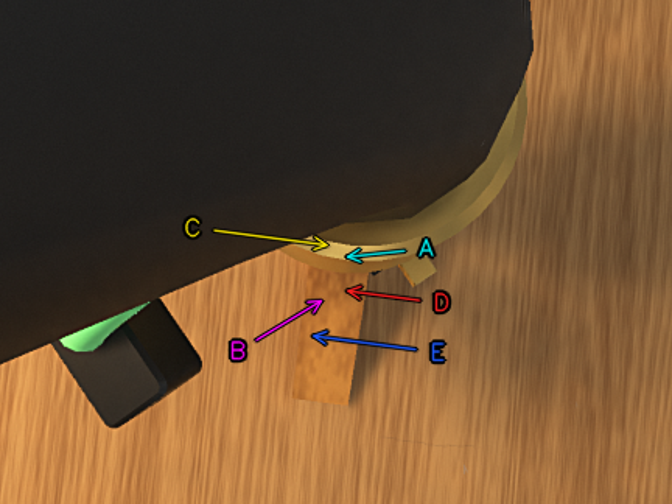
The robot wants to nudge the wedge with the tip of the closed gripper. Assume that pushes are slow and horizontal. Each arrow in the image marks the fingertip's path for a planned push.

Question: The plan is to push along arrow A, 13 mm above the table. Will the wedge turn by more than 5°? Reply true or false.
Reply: true
